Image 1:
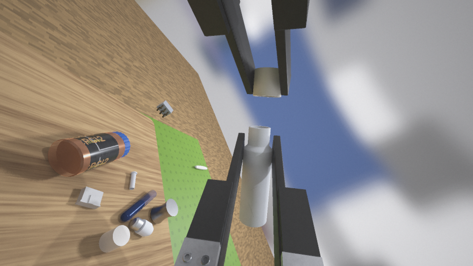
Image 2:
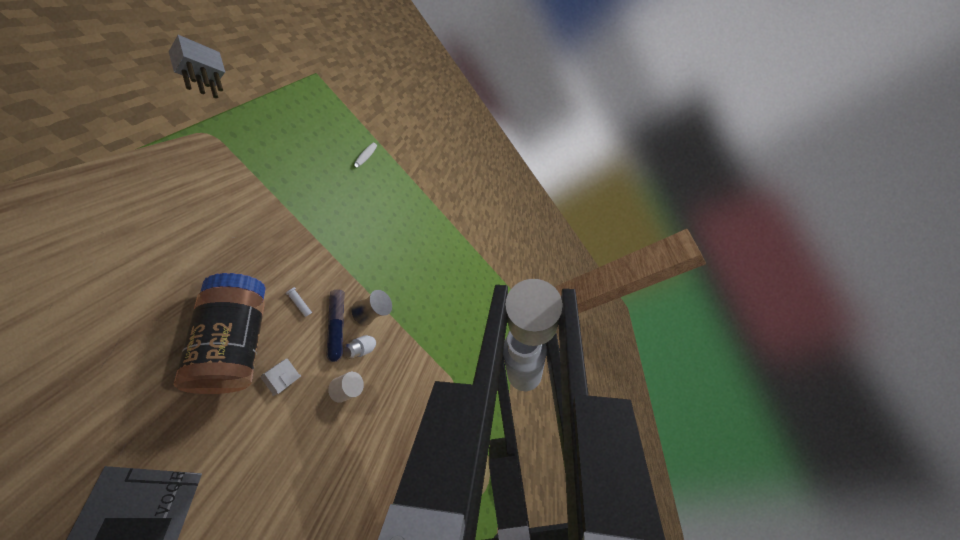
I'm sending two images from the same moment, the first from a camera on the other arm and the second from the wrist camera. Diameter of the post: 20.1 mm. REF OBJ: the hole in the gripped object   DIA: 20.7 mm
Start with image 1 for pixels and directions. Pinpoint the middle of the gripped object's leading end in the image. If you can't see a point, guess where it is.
(266,96)
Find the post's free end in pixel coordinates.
(259,127)
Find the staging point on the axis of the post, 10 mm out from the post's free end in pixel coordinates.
(260,116)
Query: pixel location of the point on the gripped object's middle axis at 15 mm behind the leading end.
(268,79)
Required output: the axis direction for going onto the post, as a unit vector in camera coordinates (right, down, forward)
[-0.06, 0.99, 0.15]
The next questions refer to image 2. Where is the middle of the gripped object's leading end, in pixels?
(532,321)
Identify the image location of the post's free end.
(524,339)
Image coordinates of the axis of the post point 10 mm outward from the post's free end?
(524,334)
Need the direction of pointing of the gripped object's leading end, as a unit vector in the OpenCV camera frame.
[0.09, 0.47, 0.88]
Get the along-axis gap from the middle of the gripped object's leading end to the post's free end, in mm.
28.0
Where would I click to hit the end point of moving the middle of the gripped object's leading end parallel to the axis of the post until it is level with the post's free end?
(531,337)
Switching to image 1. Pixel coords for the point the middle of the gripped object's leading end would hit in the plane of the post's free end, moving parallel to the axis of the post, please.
(264,127)
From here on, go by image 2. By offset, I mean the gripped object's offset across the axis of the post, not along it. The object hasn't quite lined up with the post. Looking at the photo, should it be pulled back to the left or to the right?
It should be pulled back to the left.
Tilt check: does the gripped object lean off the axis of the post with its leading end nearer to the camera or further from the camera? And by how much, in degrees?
0°
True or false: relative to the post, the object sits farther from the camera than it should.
True
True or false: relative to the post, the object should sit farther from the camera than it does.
False
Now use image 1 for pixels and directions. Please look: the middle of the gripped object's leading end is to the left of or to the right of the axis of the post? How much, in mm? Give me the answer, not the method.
4.2 mm right
